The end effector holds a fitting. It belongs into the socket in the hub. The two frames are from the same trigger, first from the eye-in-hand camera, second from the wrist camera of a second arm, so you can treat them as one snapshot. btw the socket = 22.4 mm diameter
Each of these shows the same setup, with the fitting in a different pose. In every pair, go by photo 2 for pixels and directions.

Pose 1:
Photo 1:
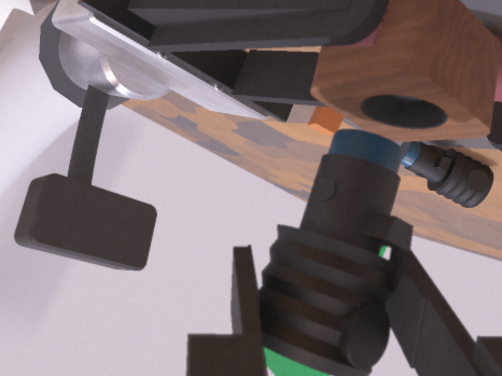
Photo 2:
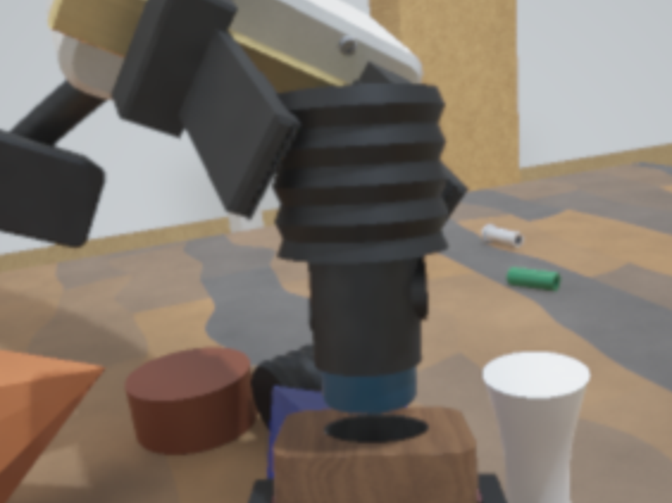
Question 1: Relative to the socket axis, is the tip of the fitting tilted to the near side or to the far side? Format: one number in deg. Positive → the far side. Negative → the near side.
6
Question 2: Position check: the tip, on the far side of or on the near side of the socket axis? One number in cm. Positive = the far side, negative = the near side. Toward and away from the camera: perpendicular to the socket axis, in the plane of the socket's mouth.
-0.84
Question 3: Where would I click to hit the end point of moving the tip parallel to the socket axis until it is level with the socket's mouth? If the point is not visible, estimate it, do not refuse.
(371, 438)

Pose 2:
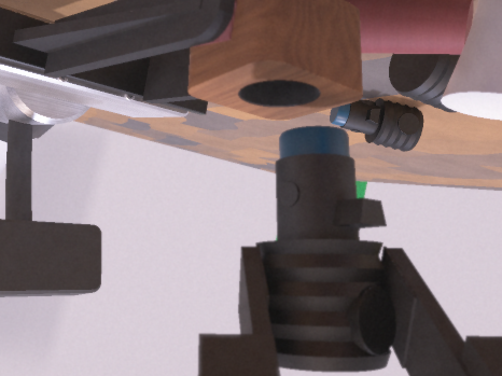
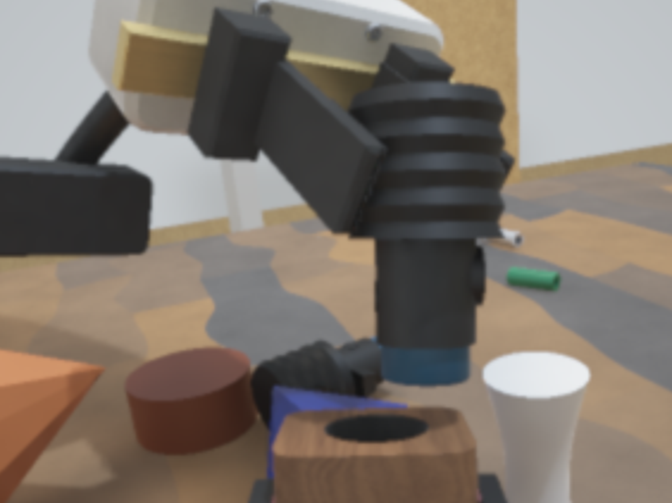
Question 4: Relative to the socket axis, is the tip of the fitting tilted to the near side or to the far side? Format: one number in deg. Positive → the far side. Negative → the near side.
-1
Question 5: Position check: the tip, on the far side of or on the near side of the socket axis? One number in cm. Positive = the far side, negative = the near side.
0.33
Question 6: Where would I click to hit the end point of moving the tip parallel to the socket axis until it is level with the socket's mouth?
(426, 422)

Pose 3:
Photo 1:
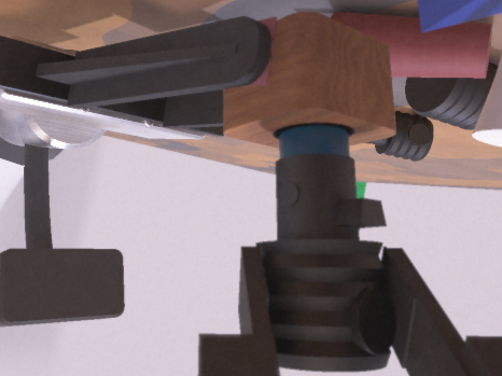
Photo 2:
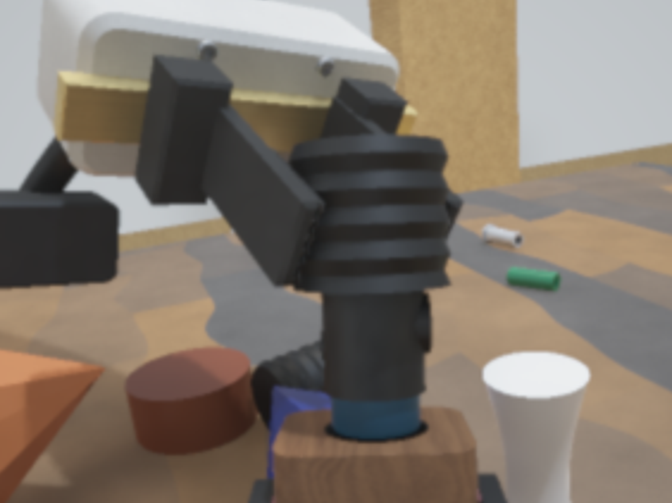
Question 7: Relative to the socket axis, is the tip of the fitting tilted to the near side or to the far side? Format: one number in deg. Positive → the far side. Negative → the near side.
0
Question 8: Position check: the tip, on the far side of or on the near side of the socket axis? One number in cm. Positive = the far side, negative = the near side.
0.00
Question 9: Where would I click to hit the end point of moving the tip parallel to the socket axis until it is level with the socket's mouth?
(376, 427)

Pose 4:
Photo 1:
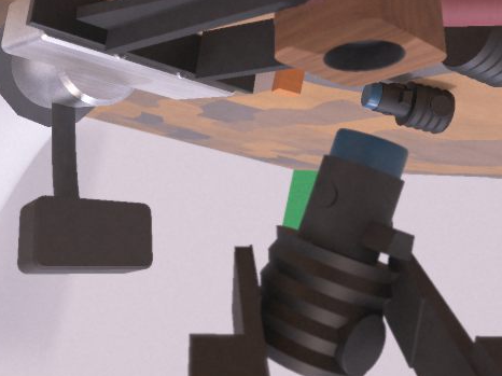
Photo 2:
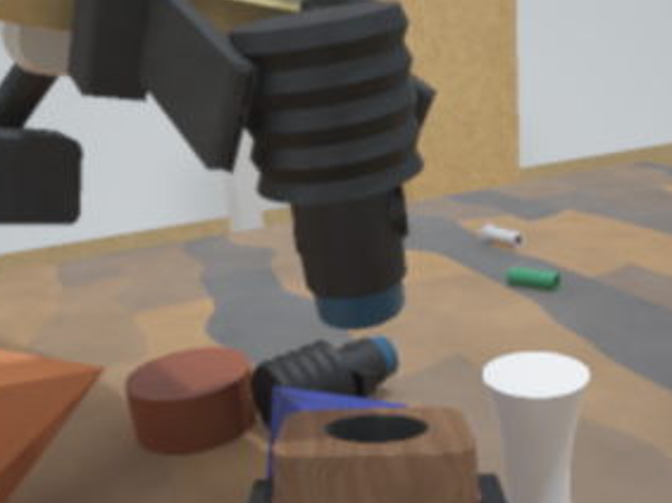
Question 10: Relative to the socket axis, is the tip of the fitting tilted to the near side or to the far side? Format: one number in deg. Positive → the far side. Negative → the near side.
21
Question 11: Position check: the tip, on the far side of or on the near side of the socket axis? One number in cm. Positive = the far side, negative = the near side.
0.33
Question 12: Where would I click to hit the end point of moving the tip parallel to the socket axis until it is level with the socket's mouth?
(365, 423)

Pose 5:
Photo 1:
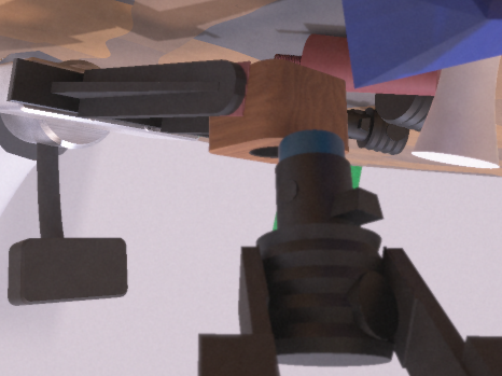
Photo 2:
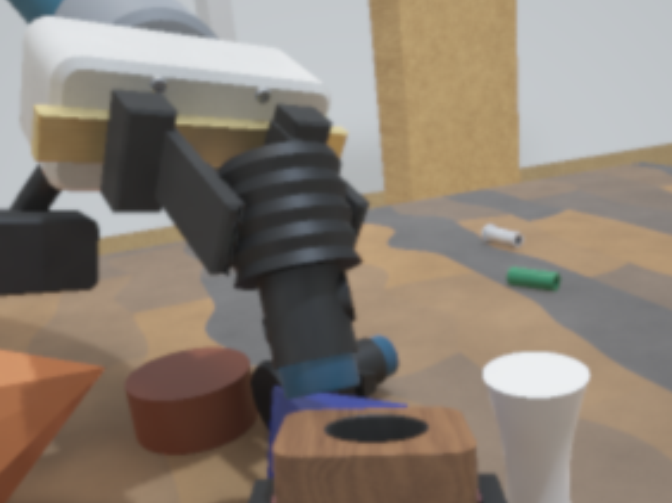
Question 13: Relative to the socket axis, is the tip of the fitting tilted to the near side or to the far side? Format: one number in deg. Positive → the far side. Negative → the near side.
-12
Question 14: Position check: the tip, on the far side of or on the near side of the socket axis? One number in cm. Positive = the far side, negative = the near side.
2.50
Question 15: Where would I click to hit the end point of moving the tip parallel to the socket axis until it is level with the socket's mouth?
(323, 402)
